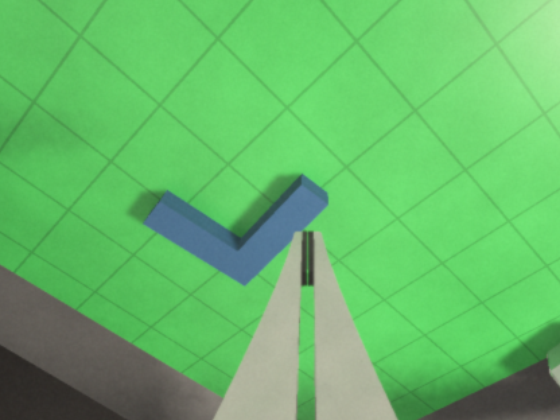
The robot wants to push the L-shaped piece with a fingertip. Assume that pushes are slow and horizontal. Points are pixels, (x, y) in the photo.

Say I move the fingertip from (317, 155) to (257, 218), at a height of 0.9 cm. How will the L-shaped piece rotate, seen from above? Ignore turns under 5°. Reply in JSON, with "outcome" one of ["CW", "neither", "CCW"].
{"outcome": "neither"}
